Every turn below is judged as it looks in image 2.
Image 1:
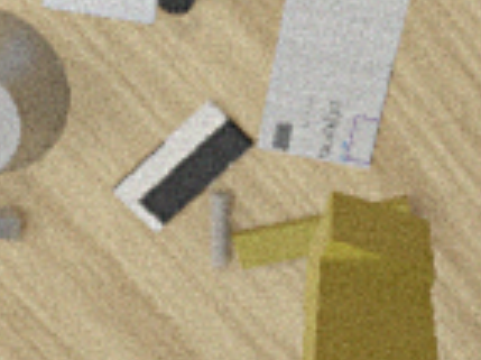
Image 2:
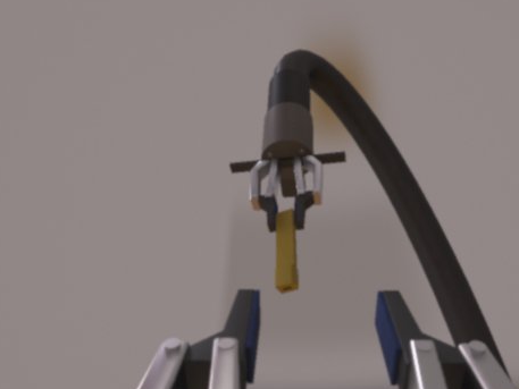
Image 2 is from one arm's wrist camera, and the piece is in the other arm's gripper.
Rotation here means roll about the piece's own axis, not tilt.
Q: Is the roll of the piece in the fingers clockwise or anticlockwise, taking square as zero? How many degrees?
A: Anticlockwise, 18°

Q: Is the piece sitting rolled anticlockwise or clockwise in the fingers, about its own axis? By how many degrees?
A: Anticlockwise, 18°
